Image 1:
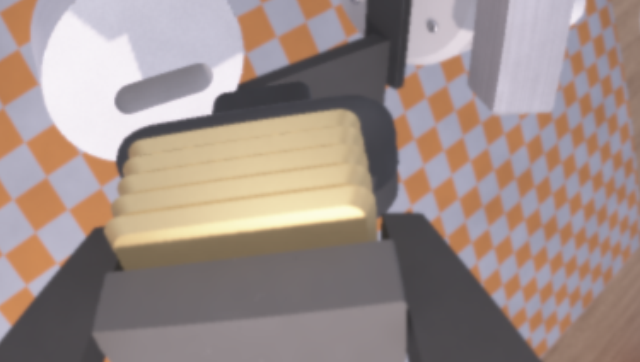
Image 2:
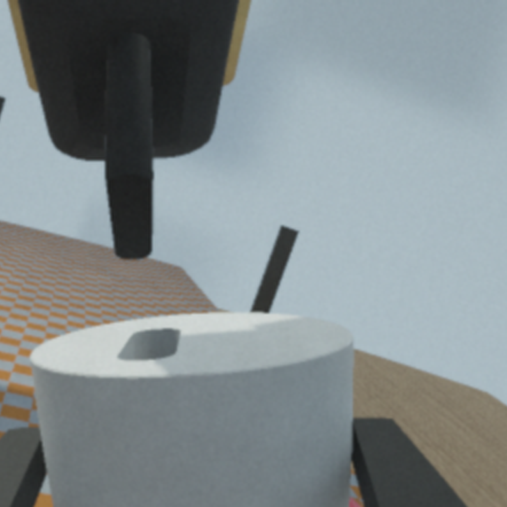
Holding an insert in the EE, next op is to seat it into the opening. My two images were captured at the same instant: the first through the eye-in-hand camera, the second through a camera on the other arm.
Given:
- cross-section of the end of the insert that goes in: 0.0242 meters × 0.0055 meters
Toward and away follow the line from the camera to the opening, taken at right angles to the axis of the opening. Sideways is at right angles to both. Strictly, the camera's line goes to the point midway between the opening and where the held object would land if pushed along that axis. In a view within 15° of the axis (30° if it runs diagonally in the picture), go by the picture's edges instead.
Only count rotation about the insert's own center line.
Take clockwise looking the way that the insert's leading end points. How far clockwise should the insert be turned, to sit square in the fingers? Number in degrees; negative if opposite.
7
